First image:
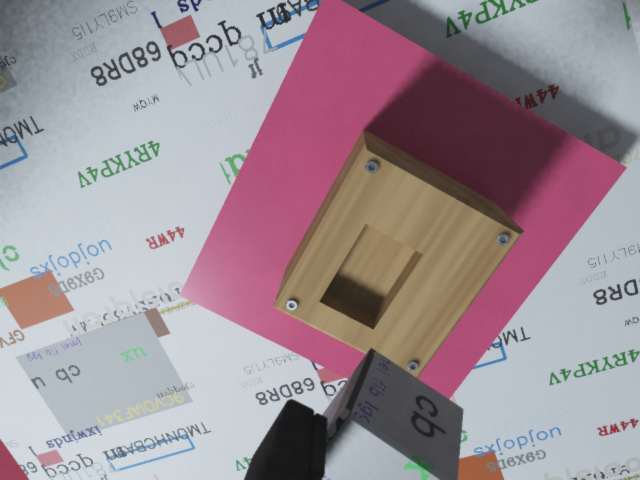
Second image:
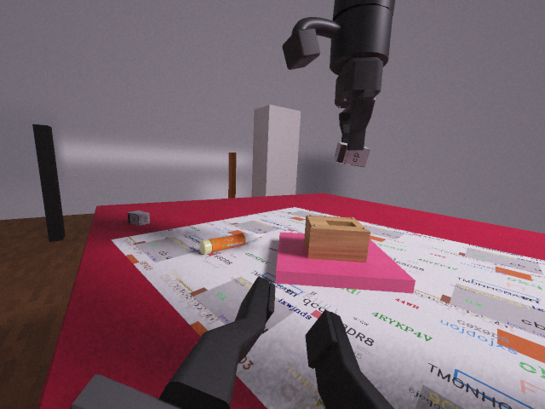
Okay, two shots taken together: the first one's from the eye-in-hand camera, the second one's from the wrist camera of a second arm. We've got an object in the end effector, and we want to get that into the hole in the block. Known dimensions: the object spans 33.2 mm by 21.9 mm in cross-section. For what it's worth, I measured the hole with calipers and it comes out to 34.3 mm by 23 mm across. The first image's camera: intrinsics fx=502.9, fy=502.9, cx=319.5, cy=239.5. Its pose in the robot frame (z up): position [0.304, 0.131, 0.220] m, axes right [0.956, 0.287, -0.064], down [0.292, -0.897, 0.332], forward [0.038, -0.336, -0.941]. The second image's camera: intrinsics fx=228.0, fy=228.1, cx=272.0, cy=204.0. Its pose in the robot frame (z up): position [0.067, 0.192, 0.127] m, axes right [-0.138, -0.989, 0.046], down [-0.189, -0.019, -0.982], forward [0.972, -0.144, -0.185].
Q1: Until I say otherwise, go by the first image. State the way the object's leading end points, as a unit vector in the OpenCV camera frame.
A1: [0.31, -0.32, 0.89]

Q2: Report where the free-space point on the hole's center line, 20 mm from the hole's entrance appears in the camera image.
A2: (371, 304)

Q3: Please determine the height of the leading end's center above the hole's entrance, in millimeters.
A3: 75.6 mm

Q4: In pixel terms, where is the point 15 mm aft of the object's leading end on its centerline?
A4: (359, 477)

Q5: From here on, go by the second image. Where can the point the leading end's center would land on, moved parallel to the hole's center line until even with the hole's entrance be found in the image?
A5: (342, 223)

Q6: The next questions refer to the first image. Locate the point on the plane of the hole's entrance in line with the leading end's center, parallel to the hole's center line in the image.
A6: (367, 282)

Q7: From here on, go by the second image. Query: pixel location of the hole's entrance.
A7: (340, 223)

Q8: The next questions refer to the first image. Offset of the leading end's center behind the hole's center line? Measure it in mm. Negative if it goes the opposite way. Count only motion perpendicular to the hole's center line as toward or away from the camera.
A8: 1.5

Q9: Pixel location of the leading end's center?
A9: (376, 426)

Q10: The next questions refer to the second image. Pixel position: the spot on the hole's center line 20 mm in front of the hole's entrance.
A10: (342, 208)

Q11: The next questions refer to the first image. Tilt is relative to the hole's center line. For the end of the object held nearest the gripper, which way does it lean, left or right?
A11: left

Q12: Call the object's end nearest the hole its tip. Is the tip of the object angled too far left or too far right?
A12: Too far right

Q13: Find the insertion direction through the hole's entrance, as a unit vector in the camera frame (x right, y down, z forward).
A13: [0.06, -0.33, 0.94]

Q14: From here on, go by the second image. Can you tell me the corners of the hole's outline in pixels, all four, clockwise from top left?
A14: (325, 220), (351, 221), (357, 226), (328, 225)

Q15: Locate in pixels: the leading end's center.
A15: (348, 163)

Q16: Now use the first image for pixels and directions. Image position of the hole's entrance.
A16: (369, 278)

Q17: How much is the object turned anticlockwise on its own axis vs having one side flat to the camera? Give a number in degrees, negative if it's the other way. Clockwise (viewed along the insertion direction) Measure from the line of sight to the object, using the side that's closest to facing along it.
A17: -16.5

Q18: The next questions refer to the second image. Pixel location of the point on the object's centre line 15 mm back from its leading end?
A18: (352, 150)

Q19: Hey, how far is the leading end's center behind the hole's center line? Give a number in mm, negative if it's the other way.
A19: 0.6

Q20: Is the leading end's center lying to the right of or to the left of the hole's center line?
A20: right
